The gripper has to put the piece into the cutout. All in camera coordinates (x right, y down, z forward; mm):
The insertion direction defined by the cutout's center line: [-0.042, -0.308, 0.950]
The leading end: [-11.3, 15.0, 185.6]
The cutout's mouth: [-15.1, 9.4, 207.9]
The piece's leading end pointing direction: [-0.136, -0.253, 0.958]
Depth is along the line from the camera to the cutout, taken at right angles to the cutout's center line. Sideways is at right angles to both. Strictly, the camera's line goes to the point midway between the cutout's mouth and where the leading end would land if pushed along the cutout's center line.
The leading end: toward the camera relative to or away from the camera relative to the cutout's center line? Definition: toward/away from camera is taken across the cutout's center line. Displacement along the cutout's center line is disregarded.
Toward
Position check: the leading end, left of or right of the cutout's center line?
Right
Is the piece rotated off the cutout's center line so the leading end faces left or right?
Left
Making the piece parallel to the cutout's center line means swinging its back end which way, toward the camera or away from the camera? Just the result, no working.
Away
